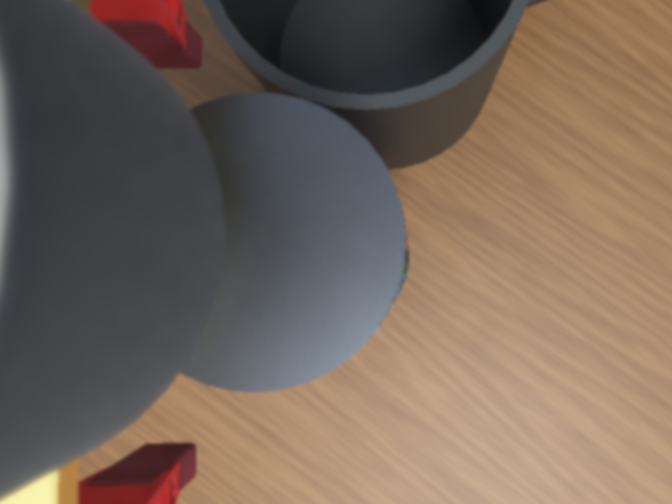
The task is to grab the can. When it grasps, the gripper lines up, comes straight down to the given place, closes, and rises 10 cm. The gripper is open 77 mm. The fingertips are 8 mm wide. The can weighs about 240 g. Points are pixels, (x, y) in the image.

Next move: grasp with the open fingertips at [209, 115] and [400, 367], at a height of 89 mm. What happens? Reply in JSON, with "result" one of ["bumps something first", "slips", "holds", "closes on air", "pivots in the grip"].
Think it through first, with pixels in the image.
Way in: clear.
The fingers overlap it by 45 mm from their tips.
Width at the pads: 52 mm
Once gripped, the pads press on it head-on.
Weight: about 240 g
Center of mass: [311, 251], 3 mm horizontally from the middle of where it's gripped
The pads can hold that.
Answer: {"result": "holds"}
